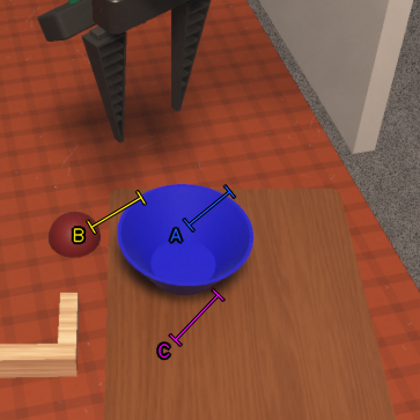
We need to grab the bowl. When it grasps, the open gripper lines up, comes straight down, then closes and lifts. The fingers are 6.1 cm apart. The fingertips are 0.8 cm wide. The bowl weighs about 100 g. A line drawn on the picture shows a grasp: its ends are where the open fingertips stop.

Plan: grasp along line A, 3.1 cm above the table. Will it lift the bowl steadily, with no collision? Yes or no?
No
